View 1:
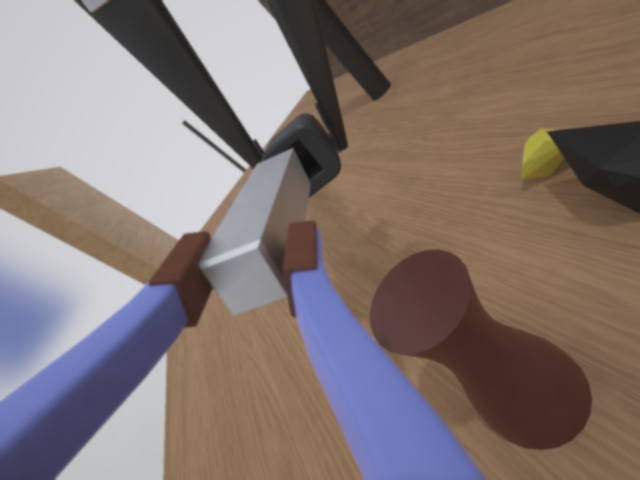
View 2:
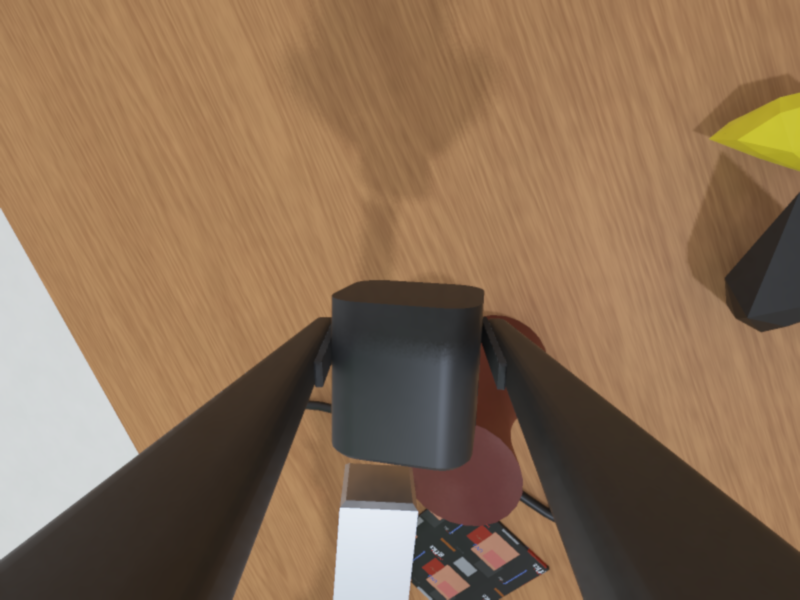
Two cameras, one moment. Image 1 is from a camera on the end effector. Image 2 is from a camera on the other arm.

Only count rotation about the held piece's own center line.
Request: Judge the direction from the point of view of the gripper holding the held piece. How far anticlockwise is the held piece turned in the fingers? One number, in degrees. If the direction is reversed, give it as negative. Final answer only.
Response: 18
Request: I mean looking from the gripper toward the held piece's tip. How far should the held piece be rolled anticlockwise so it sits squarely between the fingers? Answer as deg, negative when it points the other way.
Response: -18
